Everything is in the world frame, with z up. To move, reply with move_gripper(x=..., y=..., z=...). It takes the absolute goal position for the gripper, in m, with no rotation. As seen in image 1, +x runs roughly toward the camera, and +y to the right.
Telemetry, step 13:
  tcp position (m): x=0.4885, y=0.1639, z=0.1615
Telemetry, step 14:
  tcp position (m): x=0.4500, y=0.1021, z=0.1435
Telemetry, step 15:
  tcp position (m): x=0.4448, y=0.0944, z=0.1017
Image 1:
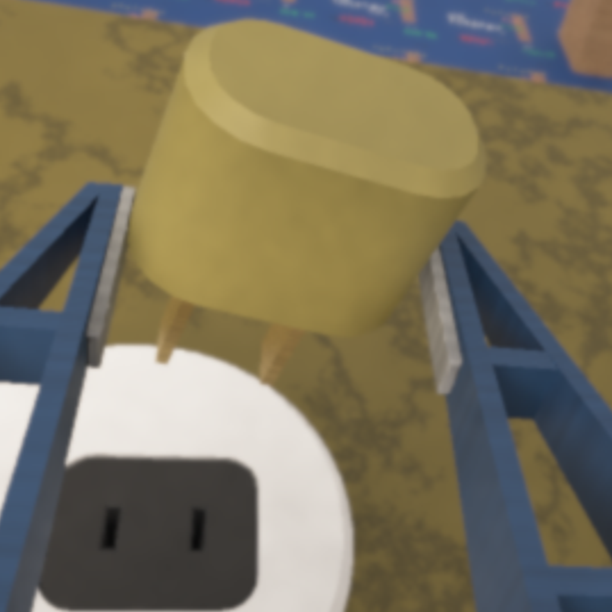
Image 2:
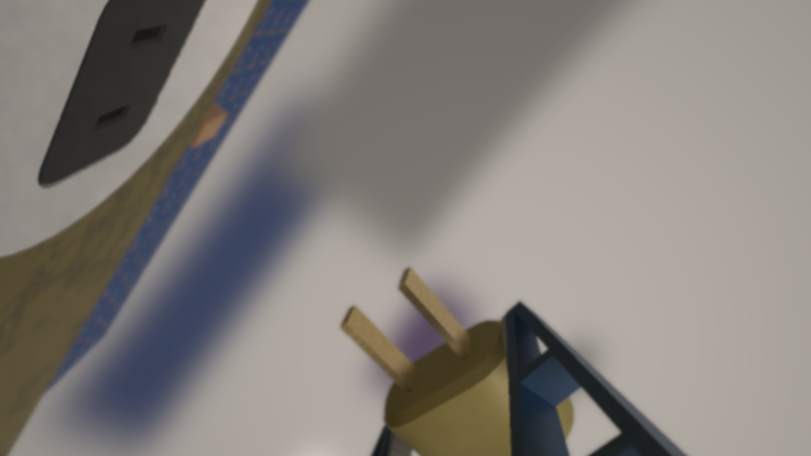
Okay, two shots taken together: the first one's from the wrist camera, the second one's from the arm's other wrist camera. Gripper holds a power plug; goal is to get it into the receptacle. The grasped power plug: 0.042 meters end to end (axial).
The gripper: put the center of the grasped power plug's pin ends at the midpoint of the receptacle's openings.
move_gripper(x=0.4425, y=0.0892, z=0.0602)
